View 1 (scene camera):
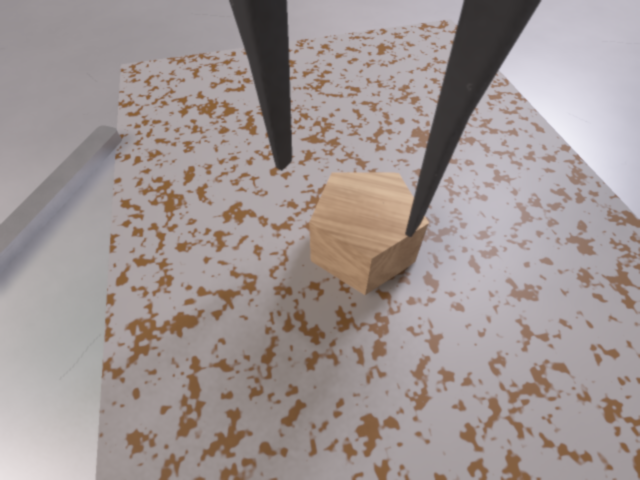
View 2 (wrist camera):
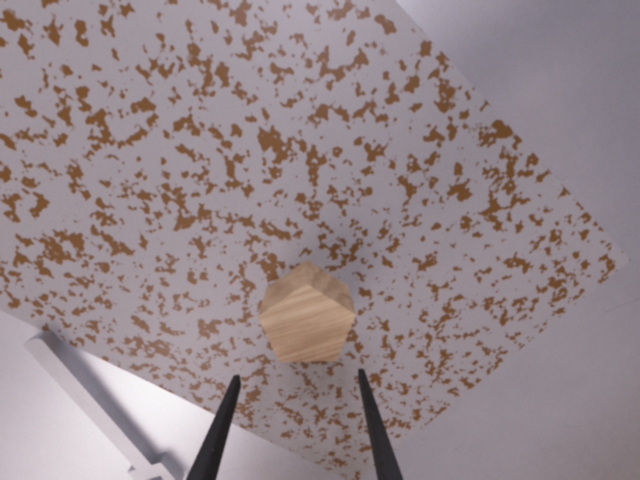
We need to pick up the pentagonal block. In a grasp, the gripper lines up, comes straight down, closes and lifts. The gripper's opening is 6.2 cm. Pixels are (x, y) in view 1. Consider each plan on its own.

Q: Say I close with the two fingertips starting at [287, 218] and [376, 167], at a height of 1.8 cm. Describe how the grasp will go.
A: A finger catches its edge, and pushes it aside.

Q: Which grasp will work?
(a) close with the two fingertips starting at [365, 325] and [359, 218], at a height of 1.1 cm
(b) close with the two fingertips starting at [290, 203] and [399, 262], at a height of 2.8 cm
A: (b)

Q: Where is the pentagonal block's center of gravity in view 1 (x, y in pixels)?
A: [364, 228]

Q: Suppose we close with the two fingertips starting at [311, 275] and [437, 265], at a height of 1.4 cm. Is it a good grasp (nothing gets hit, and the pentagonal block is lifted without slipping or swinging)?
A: No

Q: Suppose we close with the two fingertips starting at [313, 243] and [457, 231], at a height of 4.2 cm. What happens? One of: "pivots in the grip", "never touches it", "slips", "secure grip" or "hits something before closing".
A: never touches it
